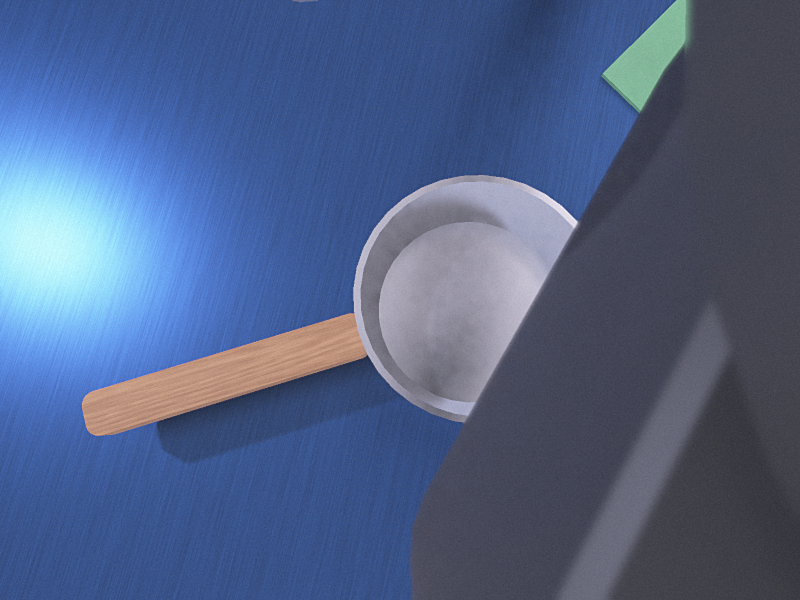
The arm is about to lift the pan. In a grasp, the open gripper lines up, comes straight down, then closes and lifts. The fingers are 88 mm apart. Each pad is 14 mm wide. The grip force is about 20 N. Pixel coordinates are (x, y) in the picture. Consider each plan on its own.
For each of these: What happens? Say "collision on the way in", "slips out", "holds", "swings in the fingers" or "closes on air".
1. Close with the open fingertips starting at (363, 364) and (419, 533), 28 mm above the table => collision on the way in
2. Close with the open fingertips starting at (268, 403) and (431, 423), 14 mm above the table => collision on the way in
